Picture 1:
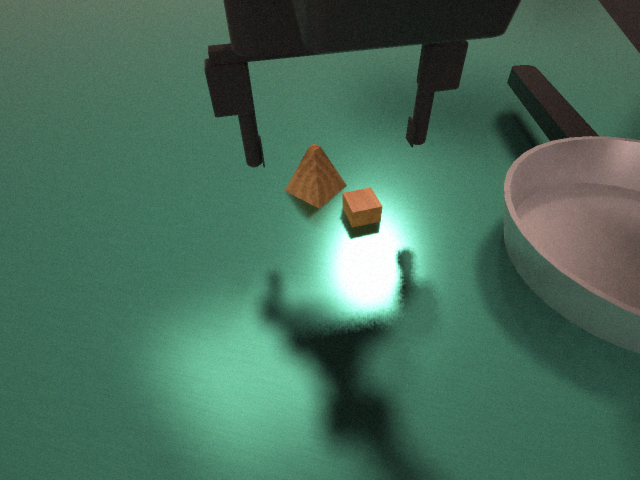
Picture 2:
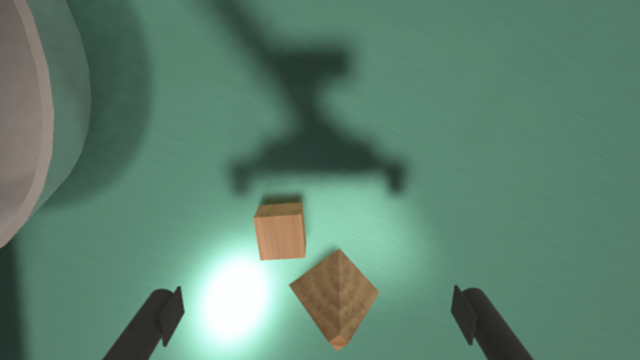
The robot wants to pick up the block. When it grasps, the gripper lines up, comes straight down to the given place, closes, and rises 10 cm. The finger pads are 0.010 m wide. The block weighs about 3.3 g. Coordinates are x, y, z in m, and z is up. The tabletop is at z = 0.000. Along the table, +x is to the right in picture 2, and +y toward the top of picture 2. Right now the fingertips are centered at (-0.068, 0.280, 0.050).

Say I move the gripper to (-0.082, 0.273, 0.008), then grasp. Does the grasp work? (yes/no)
yes
